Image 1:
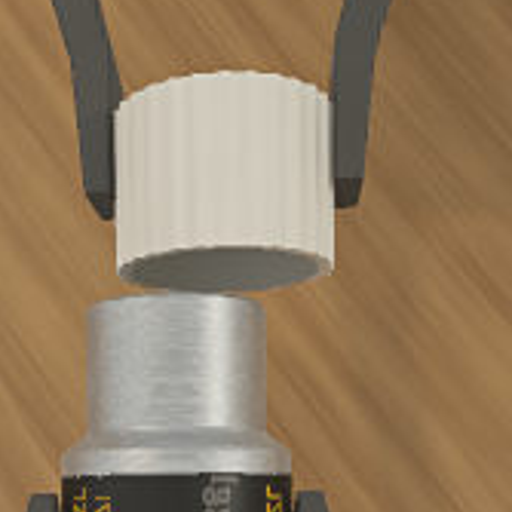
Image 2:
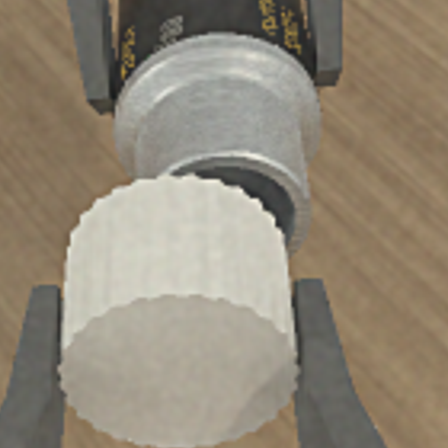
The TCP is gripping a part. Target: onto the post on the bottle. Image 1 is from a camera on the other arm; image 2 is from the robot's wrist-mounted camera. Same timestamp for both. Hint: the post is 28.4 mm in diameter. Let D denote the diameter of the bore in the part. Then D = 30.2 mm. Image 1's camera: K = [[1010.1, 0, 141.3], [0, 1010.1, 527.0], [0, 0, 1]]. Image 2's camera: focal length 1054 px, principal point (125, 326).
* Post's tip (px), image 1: (174, 309)
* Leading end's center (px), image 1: (224, 272)
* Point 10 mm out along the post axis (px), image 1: (173, 246)
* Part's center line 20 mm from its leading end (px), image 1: (223, 145)
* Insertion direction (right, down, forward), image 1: [0.01, 1.00, 0.02]
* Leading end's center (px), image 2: (175, 259)
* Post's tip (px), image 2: (223, 223)
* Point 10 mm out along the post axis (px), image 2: (226, 267)
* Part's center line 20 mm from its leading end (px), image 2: (177, 354)
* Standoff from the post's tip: 6 mm
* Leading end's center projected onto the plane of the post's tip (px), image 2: (175, 233)
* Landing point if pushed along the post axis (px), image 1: (224, 310)
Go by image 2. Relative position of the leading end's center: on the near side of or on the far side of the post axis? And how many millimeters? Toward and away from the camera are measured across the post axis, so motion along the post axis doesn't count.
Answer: Far side, 2 mm
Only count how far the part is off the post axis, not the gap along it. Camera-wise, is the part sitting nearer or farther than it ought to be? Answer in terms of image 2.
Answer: farther
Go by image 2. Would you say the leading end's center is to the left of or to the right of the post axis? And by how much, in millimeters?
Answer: Left, 8 mm
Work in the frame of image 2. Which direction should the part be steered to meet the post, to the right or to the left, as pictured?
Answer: It should be steered to the right.
